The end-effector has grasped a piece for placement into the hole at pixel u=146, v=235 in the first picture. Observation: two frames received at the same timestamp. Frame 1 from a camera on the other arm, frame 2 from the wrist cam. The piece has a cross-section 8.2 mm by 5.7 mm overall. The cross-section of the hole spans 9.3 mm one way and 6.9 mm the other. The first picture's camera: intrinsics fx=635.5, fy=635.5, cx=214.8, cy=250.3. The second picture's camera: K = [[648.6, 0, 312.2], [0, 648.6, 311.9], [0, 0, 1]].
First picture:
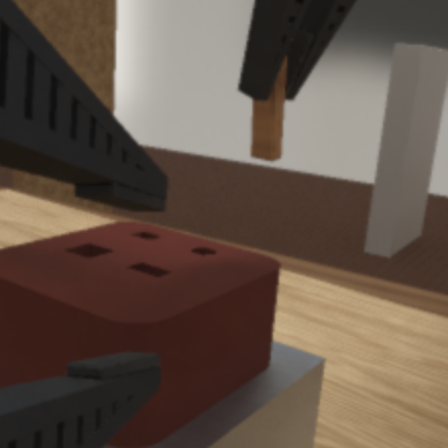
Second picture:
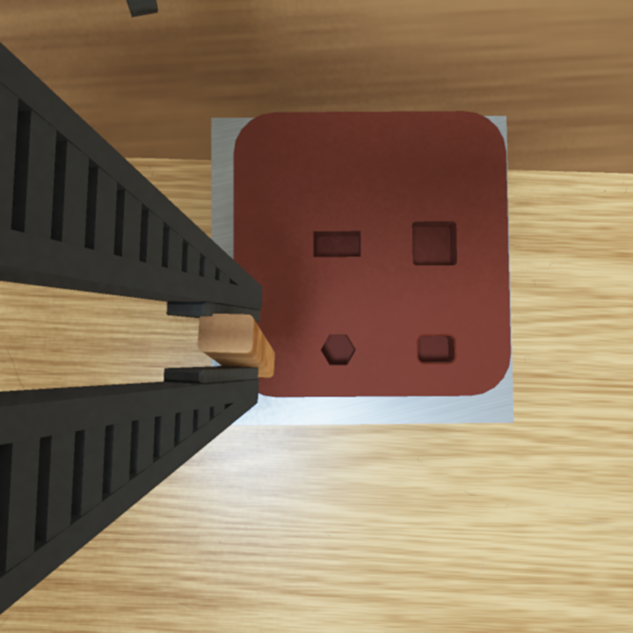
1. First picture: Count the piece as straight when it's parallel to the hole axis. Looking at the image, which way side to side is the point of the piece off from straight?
Right

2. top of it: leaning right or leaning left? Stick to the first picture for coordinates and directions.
left

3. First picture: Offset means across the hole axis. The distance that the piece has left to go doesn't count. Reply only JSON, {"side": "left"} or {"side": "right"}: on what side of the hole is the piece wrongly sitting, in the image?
{"side": "right"}

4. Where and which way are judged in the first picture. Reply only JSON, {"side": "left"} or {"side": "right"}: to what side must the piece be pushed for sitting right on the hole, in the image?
{"side": "left"}

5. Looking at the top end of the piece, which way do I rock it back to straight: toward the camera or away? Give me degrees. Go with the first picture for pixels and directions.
Away from the camera, 8°

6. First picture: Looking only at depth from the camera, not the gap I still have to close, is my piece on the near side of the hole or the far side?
It's on the near side.
